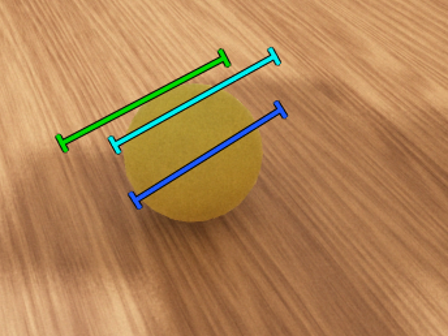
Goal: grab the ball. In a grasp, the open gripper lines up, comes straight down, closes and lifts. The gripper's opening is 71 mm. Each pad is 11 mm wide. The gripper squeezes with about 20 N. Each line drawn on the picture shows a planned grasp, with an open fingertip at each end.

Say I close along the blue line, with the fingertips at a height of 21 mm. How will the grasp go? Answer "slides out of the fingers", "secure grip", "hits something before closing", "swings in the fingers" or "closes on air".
secure grip
